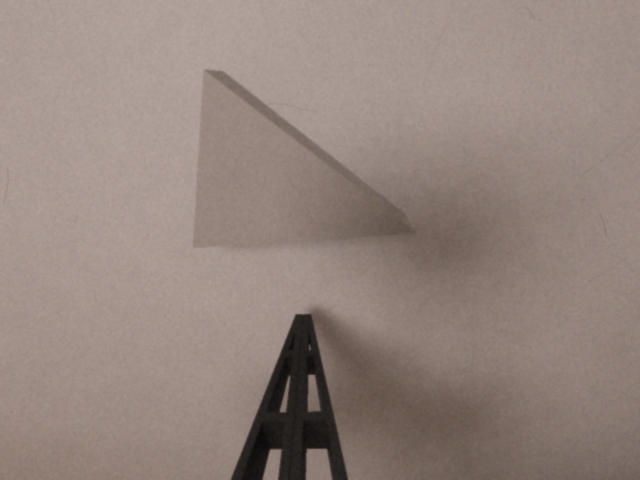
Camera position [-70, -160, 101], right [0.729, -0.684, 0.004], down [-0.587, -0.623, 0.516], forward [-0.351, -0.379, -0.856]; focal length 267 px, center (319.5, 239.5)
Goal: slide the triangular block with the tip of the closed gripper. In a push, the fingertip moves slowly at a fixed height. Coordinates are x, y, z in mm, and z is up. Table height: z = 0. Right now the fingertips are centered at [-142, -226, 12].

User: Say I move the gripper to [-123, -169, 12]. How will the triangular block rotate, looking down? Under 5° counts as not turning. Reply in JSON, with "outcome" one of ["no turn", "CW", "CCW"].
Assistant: {"outcome": "CW"}

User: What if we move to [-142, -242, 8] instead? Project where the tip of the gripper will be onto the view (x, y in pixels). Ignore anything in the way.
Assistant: [326, 327]
